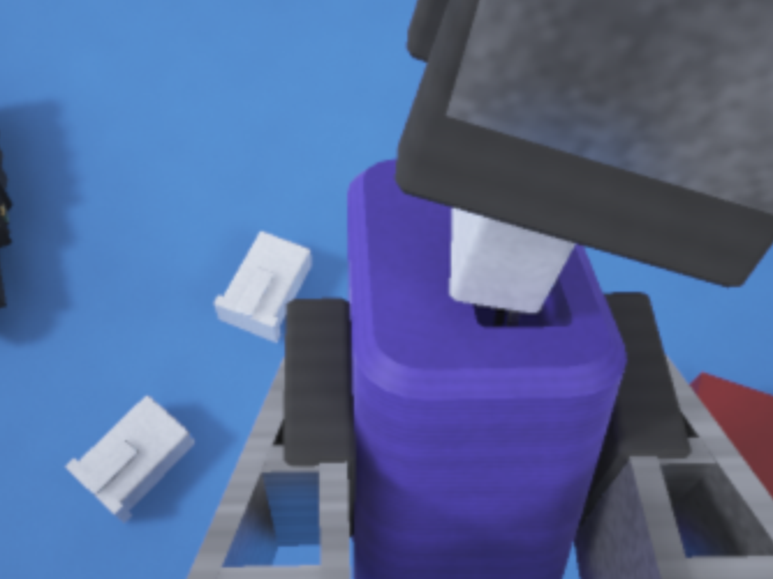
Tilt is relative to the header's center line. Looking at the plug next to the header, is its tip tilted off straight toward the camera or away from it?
Its tip is tilted off away from the camera.
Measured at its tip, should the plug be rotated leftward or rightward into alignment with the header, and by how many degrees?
Rightward, 11°
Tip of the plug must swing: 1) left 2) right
2
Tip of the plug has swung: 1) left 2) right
1
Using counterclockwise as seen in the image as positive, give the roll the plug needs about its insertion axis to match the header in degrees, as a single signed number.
6
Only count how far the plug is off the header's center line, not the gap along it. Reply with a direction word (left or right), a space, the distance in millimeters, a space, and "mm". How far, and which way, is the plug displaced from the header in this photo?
left 1.7 mm
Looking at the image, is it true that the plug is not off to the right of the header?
Yes
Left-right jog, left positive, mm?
-1.7 mm
